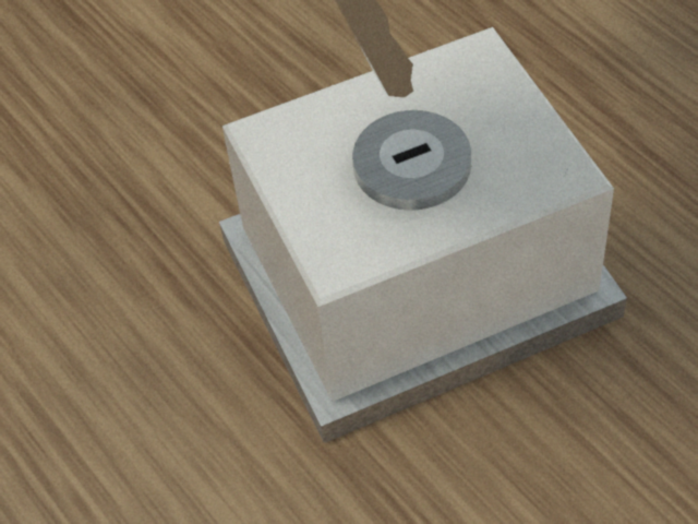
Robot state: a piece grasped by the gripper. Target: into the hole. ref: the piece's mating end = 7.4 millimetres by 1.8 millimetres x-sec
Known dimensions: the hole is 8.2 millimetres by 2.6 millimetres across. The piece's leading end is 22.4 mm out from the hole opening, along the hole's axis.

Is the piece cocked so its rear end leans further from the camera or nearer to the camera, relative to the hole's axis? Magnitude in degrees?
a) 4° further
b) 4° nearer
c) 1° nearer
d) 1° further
b
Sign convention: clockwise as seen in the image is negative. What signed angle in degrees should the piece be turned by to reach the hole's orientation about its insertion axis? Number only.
-4
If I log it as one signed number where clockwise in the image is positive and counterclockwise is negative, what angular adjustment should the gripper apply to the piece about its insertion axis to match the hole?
4°
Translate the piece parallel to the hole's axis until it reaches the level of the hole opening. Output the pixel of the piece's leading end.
x=410, y=167
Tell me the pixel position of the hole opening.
x=411, y=153
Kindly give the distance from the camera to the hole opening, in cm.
28.2 cm
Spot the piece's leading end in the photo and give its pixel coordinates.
x=407, y=91
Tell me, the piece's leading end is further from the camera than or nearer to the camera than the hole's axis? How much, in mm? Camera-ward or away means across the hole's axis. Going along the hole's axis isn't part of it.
nearer, 4 mm
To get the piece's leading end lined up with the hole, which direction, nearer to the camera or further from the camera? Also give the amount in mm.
further, 4 mm
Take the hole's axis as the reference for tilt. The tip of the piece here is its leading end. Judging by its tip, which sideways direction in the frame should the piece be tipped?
Left
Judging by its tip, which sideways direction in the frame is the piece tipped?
Right
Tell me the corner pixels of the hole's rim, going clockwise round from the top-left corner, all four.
x=391, y=156, x=426, y=142, x=432, y=151, x=396, y=164
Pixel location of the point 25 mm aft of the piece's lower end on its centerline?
x=362, y=7
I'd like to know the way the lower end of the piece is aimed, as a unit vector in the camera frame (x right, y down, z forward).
[0.35, 0.50, 0.79]
